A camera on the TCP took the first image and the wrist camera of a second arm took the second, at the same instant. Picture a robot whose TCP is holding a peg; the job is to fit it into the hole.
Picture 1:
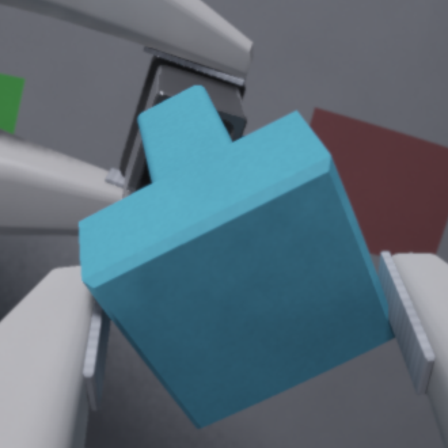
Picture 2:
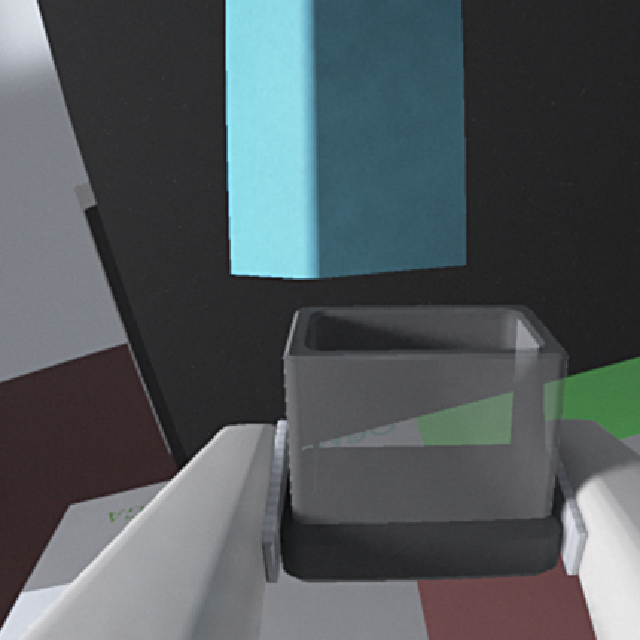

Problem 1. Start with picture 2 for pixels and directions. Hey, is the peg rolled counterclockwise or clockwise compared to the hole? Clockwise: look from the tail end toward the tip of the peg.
Counterclockwise

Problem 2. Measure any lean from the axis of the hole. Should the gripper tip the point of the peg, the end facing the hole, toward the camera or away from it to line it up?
Away from it

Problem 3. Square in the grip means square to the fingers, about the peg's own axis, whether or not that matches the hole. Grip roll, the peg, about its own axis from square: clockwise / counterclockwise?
Counterclockwise
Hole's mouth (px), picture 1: (181, 167)
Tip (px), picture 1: (195, 149)
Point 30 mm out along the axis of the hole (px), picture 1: (183, 251)
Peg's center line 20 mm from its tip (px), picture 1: (217, 206)
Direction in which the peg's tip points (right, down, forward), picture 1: [-0.14, -0.55, 0.82]
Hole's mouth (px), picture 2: (421, 327)
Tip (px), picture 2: (353, 267)
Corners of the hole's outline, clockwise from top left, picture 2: (314, 311), (515, 309), (543, 347), (307, 349)
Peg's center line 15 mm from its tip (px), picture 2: (350, 118)
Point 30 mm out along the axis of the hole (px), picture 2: (422, 28)
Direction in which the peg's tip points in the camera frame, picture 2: [0.02, 0.97, 0.23]
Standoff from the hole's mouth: 6.2 mm
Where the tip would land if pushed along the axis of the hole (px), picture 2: (354, 327)
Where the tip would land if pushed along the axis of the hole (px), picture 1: (194, 136)

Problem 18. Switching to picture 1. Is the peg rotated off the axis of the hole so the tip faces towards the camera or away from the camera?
Towards

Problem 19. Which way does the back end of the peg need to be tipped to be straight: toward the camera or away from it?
The back end needs to be tipped toward the camera.
